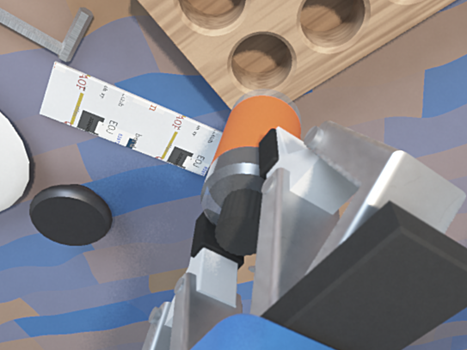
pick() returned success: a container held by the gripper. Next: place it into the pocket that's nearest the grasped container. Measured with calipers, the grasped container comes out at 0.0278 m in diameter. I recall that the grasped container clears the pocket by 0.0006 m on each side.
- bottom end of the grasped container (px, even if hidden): (265, 120)
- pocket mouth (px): (262, 65)
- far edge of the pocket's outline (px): (266, 92)
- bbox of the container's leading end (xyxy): [235, 91, 296, 146]
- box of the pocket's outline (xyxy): [231, 35, 292, 93]
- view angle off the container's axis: 27.1°
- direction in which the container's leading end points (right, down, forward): [0.12, -0.55, 0.82]
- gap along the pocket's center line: 4.51 cm
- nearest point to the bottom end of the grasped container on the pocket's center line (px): (270, 116)
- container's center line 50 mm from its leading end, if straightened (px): (279, 209)
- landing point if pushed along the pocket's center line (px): (258, 68)
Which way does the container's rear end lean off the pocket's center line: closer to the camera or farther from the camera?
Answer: closer
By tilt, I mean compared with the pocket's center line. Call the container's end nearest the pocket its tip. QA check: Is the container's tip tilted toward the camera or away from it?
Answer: The tip is tilted 7.2° away from the camera.
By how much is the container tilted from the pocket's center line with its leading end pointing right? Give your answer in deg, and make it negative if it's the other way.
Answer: 9.2
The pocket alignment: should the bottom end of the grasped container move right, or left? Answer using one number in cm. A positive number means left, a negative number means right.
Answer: -0.21
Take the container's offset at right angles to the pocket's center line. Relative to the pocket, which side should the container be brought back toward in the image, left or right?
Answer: Right
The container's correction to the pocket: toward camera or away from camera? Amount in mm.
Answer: Toward camera, 1.2 mm.
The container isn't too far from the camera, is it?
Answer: Yes, it is.
